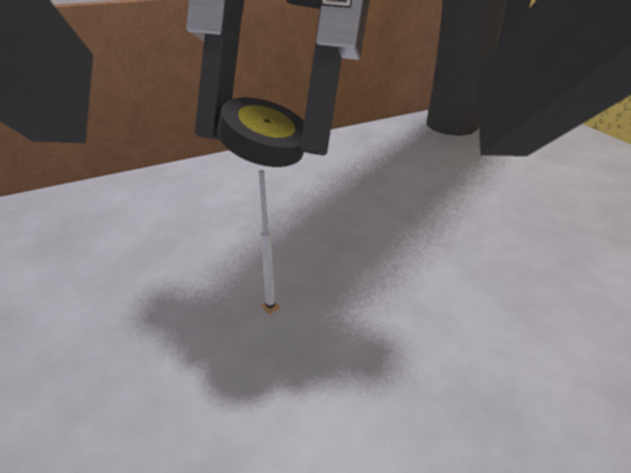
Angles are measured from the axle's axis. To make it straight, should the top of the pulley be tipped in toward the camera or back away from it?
It should be tipped 5.9 degrees back away from the camera.
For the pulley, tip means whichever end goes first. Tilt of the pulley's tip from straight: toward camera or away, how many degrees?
Away, 5.9°
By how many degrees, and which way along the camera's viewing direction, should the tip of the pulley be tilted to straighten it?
5.9° toward the camera
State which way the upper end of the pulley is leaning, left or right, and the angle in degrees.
Right, 17.0 degrees
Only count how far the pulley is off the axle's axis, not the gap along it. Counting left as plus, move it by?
1.2 mm
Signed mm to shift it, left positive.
1.2 mm
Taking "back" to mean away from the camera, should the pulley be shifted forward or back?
forward
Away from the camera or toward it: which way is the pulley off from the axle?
away
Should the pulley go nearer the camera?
Yes
